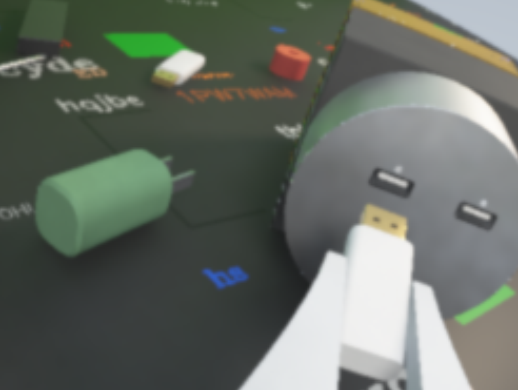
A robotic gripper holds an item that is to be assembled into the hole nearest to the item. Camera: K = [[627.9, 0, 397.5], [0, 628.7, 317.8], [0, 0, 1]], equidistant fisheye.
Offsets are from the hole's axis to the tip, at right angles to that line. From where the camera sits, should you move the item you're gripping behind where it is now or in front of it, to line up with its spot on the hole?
Behind
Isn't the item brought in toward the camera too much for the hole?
Yes
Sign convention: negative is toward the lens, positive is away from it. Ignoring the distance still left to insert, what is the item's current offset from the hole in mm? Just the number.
-2
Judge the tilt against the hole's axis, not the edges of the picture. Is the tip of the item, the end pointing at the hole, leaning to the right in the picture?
Yes
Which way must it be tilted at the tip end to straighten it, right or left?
left
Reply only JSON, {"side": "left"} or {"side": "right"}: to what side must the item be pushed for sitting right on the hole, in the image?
{"side": "right"}
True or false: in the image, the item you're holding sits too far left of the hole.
True
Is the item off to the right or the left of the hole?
It's off to the left.
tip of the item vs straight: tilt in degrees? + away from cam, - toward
-8°
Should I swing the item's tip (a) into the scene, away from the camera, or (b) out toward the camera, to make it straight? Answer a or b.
a
